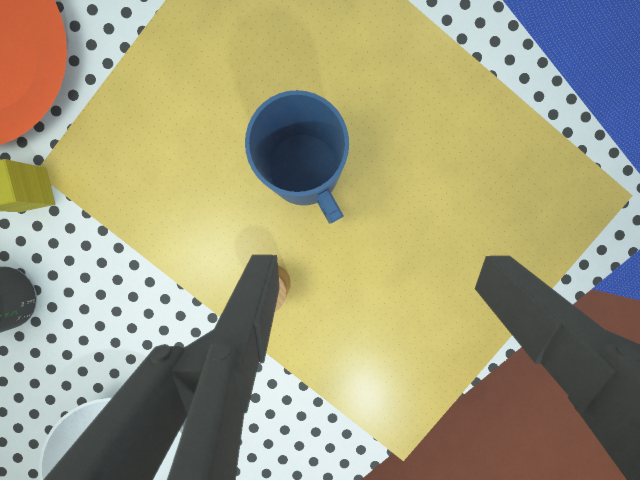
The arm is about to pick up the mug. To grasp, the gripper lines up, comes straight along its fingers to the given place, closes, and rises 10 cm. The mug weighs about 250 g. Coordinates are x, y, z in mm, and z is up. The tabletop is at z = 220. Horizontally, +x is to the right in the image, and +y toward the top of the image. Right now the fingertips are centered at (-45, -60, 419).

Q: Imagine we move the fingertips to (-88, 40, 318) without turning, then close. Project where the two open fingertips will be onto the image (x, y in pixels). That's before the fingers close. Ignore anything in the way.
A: (243, 126) and (354, 126)

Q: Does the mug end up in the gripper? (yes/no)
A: yes
